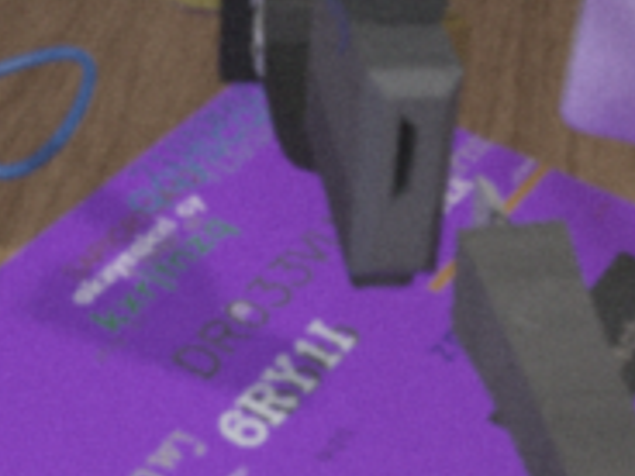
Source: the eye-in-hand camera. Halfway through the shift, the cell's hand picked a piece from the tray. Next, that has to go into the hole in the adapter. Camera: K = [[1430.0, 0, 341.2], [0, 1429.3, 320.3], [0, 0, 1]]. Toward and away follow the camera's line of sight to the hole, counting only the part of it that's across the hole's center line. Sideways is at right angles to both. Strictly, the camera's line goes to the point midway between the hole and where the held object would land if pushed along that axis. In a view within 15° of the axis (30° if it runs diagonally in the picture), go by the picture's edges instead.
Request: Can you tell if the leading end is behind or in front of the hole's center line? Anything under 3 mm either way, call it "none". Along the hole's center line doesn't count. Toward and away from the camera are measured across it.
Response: none
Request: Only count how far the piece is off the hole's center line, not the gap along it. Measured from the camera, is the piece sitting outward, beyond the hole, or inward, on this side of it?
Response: Inward
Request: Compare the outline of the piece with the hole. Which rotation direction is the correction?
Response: Clockwise
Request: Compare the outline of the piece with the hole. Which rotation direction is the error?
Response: Counterclockwise
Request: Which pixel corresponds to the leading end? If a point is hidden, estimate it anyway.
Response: [481, 217]
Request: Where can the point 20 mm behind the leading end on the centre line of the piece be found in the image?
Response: [531, 331]
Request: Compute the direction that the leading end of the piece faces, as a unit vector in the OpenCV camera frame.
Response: [-0.17, -0.61, 0.78]
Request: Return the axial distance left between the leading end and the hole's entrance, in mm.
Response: 18.7 mm
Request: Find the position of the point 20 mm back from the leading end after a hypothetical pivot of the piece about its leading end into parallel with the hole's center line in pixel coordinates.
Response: [530, 330]
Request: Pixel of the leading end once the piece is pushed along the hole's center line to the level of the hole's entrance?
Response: [443, 130]
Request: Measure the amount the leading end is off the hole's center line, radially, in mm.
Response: 5.8 mm
